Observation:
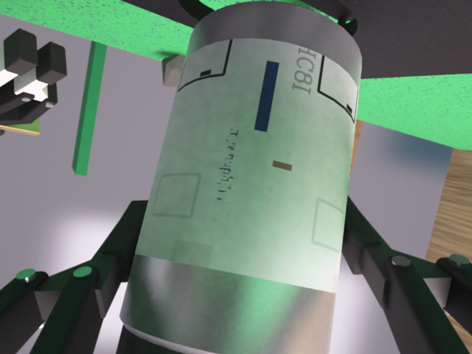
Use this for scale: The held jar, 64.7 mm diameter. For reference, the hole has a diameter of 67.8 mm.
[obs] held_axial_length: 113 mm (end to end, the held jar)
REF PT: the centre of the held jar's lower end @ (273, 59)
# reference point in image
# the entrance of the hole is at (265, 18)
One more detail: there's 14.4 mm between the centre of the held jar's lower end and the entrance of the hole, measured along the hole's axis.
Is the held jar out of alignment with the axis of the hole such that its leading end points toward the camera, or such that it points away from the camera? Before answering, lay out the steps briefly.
If it were straight, the held jar would be seen about 76° from end-on
It's seen about 56° from end-on
Its tail end leans 76 - 56 = 20° toward the camera, so its leading end points away from the camera
Final answer: away

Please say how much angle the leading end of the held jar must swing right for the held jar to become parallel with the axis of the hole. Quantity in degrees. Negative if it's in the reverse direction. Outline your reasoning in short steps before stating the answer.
Leading end at (273, 59)
50 mm back along its center line: (250, 183)
If it were straight, that would be at (247, 186)
The difference has a component of 1.2 px right
At about 2.69 px/mm, that's 1.2 / 2.69 = 0.4 mm
Its tail end leans asin(0.4 / 50) = 0° that way
Final answer: 0

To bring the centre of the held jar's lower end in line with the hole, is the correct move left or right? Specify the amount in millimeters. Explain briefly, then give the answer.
Leading end at (273, 59), hole at (265, 18)
Gap along the axis ≈ 14.4 mm
Pushed straight in, it lands at (281, 21)
Its miss has a component of 15.8 px right
Scale that way ≈ 2.63 px/mm
Offset = 15.8 / 2.63 = 6.0 mm
Final answer: 6.0 mm left
